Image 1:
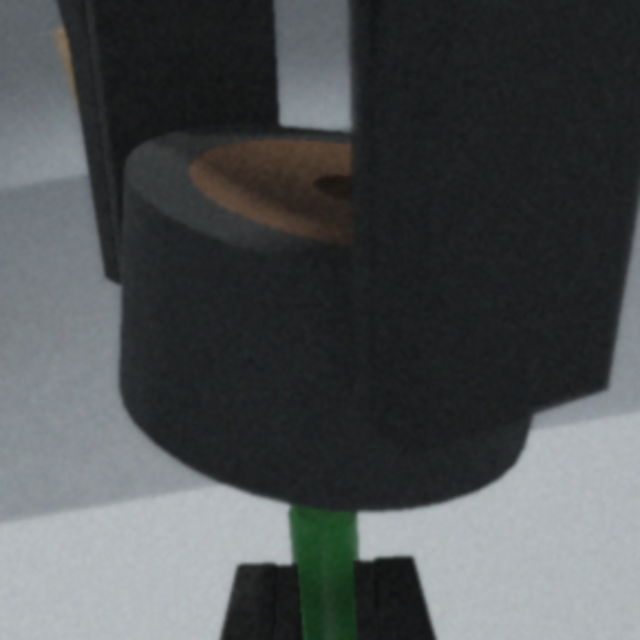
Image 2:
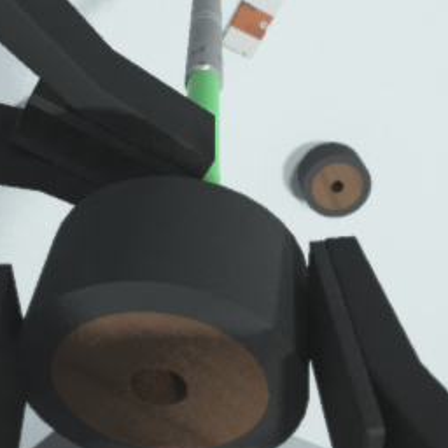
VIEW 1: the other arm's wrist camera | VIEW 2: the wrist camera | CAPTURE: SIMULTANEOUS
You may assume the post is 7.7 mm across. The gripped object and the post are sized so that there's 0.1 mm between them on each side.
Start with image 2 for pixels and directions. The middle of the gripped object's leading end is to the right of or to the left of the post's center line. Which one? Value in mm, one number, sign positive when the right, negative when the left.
-2.6
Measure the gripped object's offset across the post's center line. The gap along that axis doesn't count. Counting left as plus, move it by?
-2.6 mm
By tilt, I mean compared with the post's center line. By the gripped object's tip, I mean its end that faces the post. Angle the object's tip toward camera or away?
away
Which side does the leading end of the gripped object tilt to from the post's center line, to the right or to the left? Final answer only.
Right
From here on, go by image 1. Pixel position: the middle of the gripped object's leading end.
[325, 398]
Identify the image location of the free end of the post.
[322, 506]
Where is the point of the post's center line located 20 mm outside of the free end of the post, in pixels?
[311, 339]
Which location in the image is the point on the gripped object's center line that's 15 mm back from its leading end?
[348, 255]
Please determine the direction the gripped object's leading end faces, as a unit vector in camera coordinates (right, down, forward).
[-0.15, 0.85, 0.51]
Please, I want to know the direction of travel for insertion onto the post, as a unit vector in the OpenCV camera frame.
[0.04, 0.85, 0.53]
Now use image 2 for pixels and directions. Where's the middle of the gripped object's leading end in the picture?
[179, 274]
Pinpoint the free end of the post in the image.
[197, 224]
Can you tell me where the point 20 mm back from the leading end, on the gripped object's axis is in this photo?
[160, 380]
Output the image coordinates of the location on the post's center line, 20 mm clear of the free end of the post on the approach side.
[195, 296]
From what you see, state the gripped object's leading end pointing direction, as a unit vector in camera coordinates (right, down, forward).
[0.11, -0.59, 0.80]
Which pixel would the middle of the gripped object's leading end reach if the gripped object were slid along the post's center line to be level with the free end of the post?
[182, 223]
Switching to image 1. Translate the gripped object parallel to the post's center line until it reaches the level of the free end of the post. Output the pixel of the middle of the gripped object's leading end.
[332, 518]
